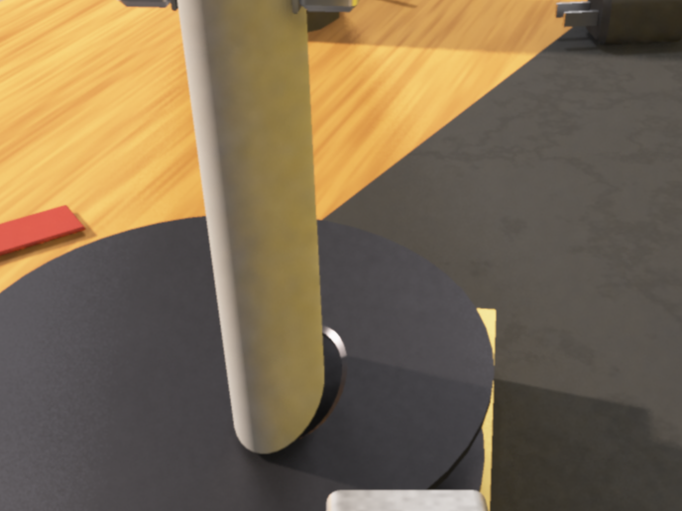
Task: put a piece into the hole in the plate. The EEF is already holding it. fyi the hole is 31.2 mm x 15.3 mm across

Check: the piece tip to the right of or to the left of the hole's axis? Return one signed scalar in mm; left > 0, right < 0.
3.3
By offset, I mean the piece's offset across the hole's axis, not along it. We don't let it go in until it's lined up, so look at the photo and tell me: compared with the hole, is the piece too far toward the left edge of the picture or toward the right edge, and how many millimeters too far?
Toward the left edge, 3.3 mm
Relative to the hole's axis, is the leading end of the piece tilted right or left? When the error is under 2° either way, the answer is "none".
none
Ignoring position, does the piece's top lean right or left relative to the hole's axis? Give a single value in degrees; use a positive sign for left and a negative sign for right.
0
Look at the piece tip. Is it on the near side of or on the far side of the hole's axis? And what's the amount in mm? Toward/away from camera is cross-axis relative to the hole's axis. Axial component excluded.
5.1 mm to the near side
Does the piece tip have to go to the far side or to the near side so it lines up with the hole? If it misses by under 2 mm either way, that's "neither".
far side
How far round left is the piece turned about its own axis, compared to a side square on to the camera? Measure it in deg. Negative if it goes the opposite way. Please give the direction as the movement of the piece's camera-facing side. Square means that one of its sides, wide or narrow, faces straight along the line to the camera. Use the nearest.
15
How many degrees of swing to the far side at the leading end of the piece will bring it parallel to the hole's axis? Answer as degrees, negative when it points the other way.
0
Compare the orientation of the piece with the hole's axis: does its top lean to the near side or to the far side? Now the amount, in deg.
0°
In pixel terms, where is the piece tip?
(280, 396)
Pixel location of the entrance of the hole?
(297, 377)
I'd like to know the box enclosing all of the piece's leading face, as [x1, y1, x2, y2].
[240, 348, 317, 452]
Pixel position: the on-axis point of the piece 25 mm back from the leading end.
(269, 277)
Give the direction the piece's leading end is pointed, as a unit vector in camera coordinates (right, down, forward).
[0.02, 0.79, 0.61]
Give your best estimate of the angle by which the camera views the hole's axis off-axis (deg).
50
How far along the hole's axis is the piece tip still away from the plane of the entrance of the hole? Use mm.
0.2 mm
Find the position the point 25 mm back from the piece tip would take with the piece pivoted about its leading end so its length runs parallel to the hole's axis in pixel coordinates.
(270, 277)
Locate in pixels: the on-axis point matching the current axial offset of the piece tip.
(297, 377)
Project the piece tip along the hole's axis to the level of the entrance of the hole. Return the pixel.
(280, 397)
